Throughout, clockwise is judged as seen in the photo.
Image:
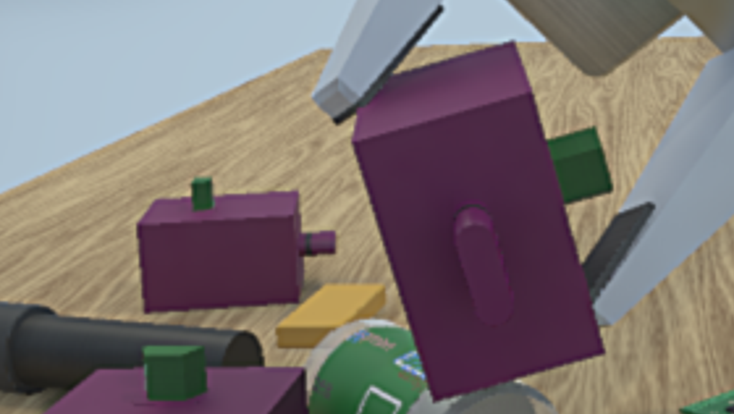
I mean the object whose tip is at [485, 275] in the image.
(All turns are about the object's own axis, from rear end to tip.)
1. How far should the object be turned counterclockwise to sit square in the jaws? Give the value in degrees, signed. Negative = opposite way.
31

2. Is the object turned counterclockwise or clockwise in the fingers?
clockwise
